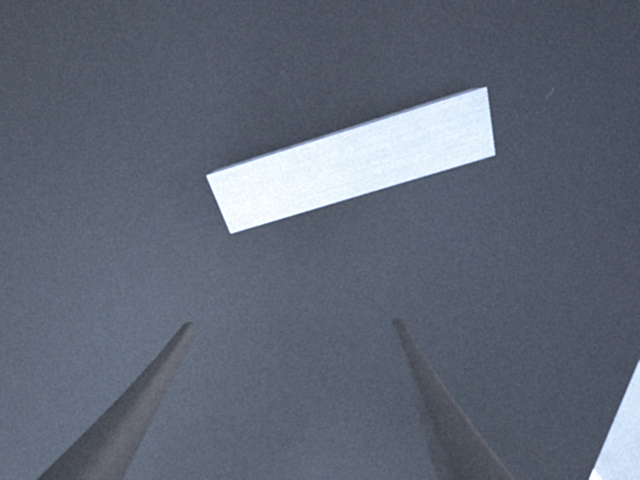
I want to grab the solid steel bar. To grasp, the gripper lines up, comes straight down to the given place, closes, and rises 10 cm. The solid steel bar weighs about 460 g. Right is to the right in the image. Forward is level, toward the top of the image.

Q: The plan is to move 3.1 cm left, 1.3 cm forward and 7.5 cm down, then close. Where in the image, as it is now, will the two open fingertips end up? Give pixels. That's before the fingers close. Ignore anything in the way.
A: (179, 219) and (303, 216)

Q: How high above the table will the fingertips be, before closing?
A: 0.5 cm

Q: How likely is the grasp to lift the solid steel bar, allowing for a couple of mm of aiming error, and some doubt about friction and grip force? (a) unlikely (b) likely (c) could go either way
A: a

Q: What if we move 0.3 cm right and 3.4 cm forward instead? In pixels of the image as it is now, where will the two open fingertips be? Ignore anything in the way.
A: (190, 226) and (411, 221)

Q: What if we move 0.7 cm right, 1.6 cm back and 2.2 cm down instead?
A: (236, 330) and (396, 327)
